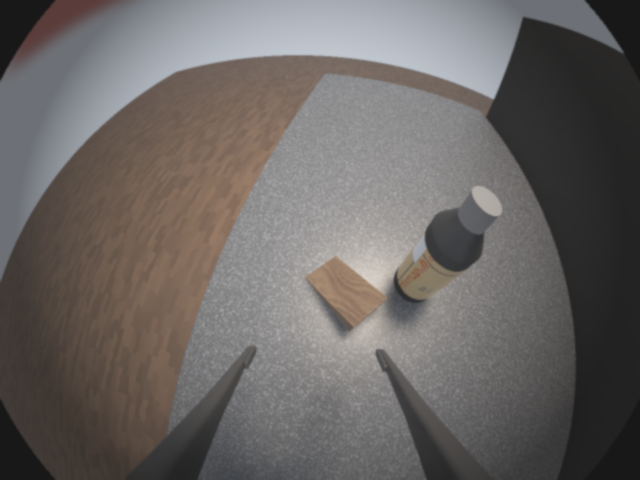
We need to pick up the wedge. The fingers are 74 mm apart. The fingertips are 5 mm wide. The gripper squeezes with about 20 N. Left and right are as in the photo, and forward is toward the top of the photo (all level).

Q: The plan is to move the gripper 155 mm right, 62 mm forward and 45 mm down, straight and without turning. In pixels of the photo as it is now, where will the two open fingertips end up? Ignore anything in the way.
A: (436, 280) and (488, 277)

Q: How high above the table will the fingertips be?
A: 55 mm

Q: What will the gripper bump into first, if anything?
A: The bottle

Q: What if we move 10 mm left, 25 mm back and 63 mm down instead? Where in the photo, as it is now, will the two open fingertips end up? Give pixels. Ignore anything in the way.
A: (261, 378) and (346, 382)

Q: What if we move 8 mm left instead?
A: (243, 347) and (362, 352)

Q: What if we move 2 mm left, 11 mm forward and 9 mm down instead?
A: (258, 333) and (368, 336)

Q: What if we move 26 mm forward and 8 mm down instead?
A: (262, 312) and (370, 314)

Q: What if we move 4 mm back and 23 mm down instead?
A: (264, 355) and (367, 358)

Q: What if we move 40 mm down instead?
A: (269, 352) and (362, 354)

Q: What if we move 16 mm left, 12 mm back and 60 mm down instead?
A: (255, 365) and (340, 369)

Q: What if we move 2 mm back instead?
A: (256, 351) and (375, 354)
